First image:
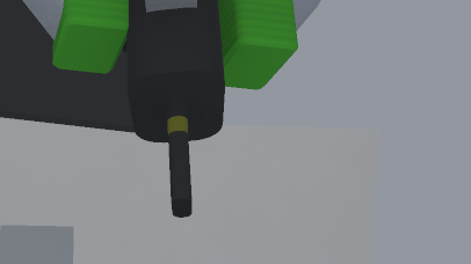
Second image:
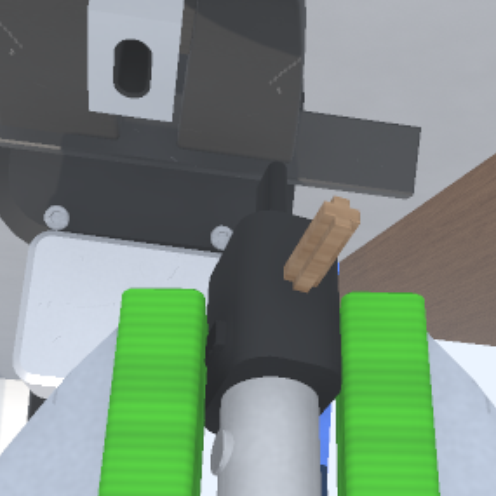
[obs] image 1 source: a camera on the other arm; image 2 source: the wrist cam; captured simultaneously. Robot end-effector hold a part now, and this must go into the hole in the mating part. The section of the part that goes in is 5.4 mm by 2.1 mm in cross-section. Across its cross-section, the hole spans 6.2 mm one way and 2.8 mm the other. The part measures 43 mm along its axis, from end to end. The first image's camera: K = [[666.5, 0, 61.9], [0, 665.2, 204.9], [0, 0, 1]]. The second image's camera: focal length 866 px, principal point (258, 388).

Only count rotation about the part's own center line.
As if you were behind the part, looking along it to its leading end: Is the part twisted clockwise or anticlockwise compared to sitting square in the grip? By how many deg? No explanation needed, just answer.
20 deg clockwise

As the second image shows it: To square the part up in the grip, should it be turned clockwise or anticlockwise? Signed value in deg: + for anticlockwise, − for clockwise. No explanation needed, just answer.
20

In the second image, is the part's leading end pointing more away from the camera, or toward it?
Away

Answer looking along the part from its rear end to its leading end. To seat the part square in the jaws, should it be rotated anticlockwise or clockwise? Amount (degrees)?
20 deg anticlockwise

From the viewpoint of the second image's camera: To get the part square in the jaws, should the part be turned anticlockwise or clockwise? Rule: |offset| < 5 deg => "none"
Anticlockwise
